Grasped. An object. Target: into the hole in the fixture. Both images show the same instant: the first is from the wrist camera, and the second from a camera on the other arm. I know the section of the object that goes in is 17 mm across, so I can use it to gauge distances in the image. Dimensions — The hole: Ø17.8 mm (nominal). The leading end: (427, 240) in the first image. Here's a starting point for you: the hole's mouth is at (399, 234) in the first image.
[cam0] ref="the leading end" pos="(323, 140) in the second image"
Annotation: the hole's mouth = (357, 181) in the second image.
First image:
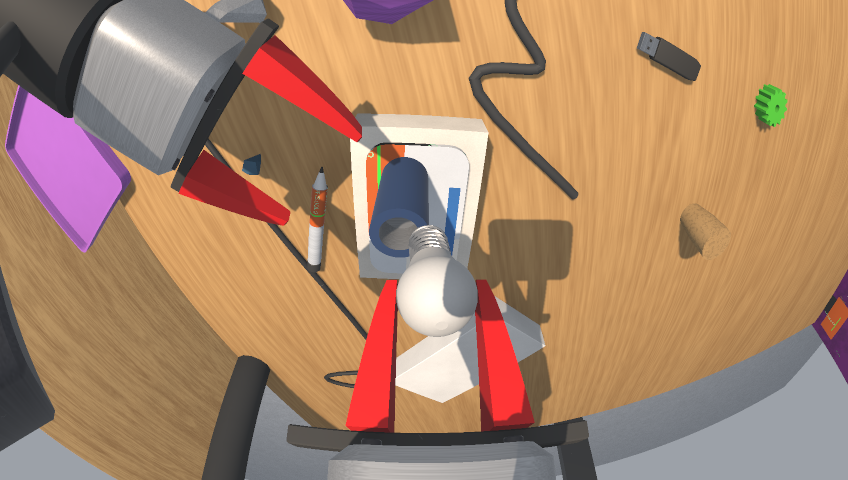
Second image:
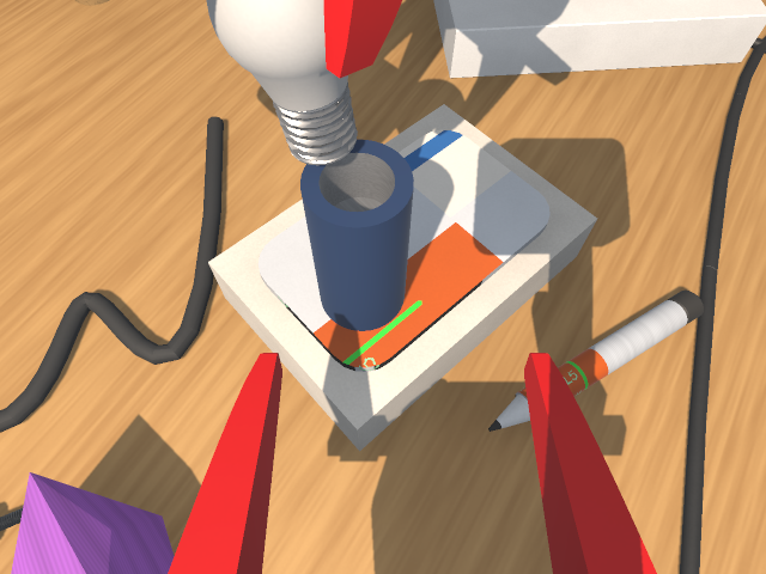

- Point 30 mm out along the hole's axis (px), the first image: (394, 282)
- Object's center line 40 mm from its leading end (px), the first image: (438, 305)
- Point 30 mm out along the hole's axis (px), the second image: (352, 76)
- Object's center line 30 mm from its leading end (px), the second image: (293, 27)
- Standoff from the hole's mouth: 3.2 mm
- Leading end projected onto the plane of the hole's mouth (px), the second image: (324, 150)
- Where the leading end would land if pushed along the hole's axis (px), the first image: (427, 236)
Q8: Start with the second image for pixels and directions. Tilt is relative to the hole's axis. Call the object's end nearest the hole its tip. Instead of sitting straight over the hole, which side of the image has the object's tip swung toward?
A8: Right
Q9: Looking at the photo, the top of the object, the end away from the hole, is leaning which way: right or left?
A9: left
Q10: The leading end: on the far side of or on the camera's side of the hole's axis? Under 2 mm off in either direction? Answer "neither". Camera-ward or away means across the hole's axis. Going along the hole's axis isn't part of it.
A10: Far side
